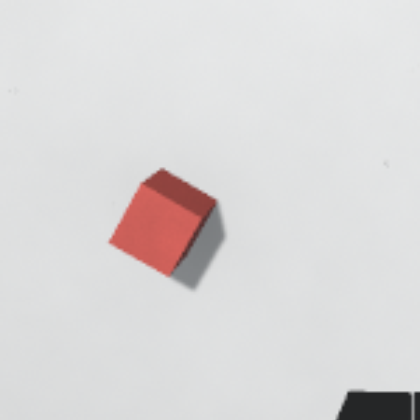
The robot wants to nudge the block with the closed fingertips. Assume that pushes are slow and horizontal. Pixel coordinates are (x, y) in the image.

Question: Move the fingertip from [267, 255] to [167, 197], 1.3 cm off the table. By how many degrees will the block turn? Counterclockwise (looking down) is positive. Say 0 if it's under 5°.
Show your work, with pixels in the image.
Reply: In the image, it goes mostly left.
The center of mass is at [165, 221].
The push's line passes above the center of mass.
Pushing left, above the center of mass, turns it counterclockwise.
Answer: 30
